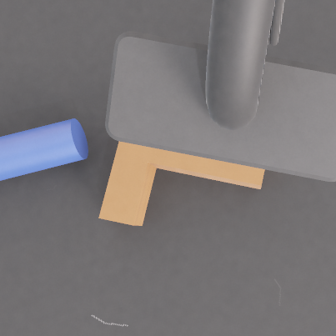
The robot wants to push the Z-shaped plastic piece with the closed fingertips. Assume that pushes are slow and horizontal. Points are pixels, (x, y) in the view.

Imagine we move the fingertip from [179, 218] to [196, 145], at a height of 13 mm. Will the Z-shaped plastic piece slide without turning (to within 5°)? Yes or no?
Yes
